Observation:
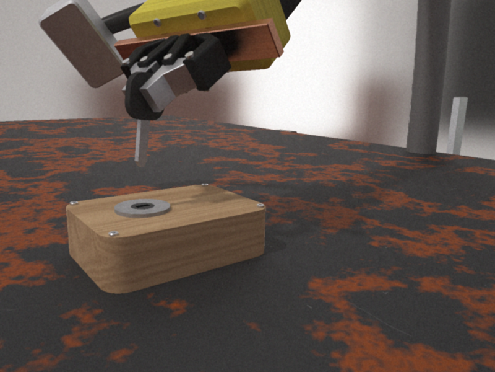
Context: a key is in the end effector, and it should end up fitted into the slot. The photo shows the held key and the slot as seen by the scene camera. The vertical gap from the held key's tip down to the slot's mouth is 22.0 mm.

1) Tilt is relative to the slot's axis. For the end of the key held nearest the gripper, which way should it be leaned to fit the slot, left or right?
left
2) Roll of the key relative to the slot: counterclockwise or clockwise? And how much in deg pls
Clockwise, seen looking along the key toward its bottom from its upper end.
Can't tell exactly from this view: probably between 13° counterclockwise and 49° counterclockwise. I'd look again from closer, or from another side.
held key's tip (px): (140, 166)
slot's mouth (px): (142, 206)
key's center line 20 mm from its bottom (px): (143, 129)
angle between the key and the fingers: 48°
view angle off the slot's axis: 74°
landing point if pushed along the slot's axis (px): (142, 205)
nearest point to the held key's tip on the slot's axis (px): (141, 166)
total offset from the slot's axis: 0.3 mm
